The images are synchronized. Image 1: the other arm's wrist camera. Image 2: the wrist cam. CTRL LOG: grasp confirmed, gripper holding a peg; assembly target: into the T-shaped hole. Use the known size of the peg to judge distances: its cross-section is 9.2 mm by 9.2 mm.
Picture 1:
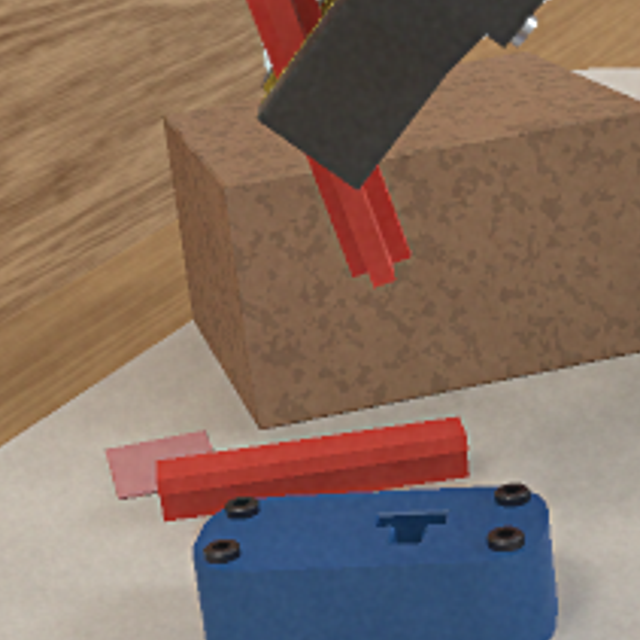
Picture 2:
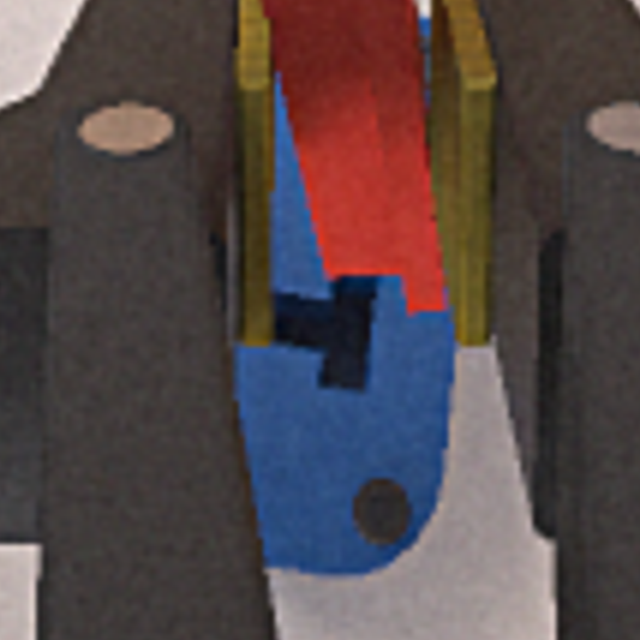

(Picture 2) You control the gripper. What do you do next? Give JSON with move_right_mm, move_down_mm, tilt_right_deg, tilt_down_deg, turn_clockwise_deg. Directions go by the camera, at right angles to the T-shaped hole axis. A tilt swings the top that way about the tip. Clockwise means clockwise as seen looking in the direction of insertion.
{"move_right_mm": -5.2, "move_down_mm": -0.8, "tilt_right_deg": 6, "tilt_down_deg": 13, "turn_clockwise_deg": 9}
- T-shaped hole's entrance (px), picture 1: (408, 527)
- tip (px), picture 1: (382, 272)
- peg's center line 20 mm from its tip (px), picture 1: (336, 150)
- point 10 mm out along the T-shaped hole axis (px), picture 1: (401, 464)
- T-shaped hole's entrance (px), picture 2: (318, 323)
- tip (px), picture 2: (384, 253)
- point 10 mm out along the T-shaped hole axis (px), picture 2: (318, 305)
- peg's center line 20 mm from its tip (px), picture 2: (362, 130)
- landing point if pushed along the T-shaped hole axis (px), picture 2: (371, 331)
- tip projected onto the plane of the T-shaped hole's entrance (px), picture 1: (412, 512)
